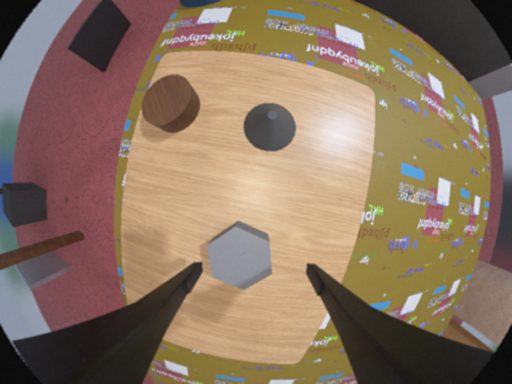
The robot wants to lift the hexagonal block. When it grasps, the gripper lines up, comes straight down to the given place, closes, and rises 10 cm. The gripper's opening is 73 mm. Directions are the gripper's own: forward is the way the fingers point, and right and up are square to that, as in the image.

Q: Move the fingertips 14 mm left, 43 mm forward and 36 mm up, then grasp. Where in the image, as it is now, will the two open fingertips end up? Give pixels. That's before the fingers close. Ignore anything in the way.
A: (199, 208) and (280, 209)

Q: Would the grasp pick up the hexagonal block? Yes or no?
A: No

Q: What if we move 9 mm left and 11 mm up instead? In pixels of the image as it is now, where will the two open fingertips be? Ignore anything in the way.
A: (189, 251) and (294, 254)

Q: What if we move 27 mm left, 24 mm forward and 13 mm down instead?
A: (182, 265) and (265, 270)
